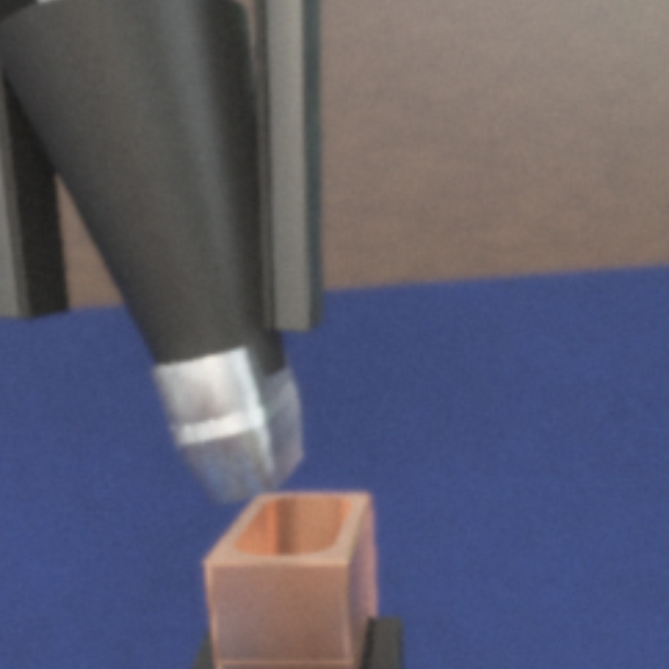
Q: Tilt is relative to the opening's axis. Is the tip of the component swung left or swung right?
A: It's swung right.
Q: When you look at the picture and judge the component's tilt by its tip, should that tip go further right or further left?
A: The tip should go further left.
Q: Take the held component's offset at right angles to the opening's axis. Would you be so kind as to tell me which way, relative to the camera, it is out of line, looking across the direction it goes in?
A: Toward the camera
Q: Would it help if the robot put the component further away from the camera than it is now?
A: Yes
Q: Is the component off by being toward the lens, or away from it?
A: Toward the lens, 9.4 mm.
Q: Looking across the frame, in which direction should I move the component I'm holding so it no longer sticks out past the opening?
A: To the right.
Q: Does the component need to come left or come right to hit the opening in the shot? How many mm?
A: Right, 3.4 mm
